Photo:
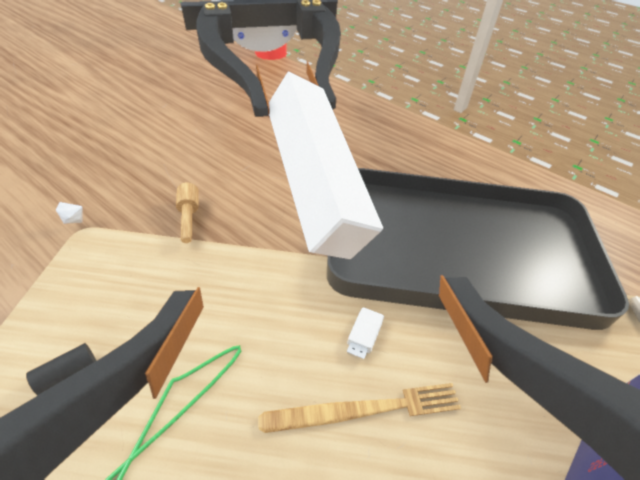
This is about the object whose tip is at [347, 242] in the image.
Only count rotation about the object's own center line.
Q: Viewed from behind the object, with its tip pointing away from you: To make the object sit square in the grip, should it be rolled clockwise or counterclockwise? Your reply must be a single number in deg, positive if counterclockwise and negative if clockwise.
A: -31
